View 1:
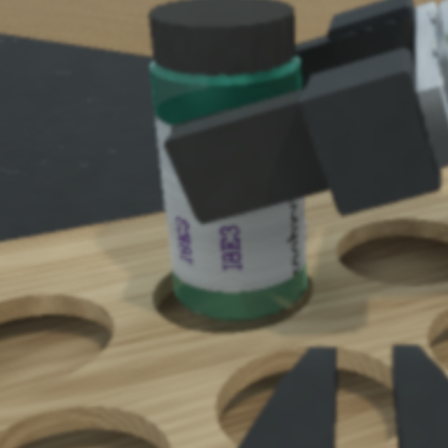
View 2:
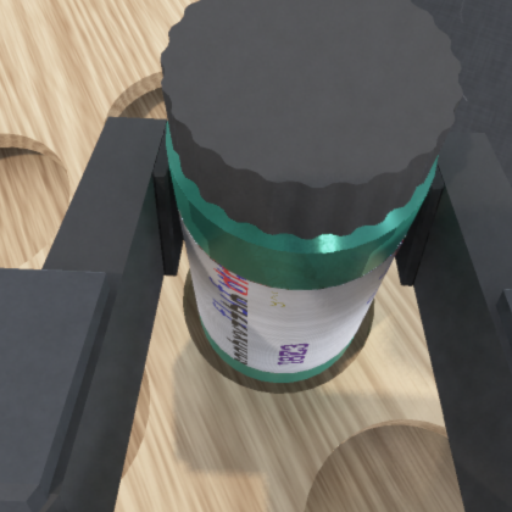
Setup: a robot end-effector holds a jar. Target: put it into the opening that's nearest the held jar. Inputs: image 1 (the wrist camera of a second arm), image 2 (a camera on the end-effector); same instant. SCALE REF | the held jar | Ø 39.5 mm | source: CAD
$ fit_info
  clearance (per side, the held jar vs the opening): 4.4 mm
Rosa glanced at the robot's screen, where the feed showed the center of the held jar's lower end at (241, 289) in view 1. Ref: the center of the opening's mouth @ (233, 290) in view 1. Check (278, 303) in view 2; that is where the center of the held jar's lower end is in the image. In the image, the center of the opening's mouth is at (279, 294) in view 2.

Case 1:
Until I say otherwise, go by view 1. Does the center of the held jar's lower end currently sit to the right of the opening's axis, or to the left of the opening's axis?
Right

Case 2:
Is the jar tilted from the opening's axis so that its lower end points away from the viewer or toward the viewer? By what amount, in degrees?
0°

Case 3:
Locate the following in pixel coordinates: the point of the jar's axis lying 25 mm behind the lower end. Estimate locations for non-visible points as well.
(236, 214)

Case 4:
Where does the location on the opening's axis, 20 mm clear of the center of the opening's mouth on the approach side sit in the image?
(229, 230)

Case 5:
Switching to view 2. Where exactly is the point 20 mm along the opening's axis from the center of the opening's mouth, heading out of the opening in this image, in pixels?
(283, 260)

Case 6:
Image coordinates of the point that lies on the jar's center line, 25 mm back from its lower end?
(284, 260)

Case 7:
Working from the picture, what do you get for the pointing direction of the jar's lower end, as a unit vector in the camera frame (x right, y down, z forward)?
[-0.03, 0.53, 0.85]

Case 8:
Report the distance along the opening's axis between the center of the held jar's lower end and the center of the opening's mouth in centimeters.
0.02 cm

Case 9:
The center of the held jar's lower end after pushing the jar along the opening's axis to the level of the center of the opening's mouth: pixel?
(278, 304)

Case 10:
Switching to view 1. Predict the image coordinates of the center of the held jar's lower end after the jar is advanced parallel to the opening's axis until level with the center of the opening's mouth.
(242, 290)
